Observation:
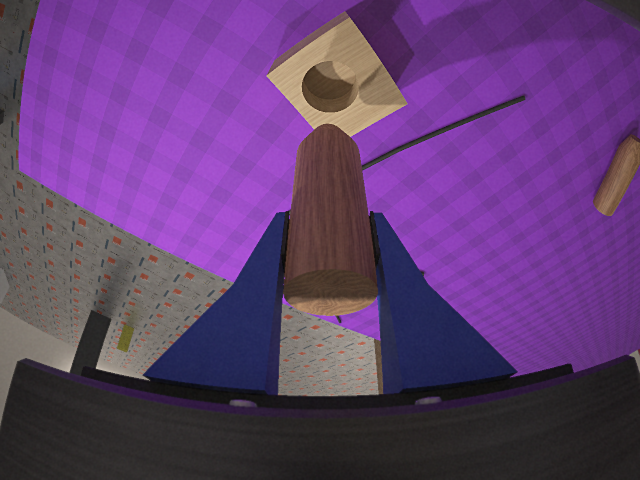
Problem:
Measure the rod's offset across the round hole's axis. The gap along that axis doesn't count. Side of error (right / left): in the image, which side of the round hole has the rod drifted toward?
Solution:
Left

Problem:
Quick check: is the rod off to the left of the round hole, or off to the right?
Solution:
It's off to the left.

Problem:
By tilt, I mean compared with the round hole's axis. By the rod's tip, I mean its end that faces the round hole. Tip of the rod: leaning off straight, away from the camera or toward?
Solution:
Toward

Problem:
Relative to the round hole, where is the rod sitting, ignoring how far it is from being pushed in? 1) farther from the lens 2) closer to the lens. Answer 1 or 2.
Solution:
1
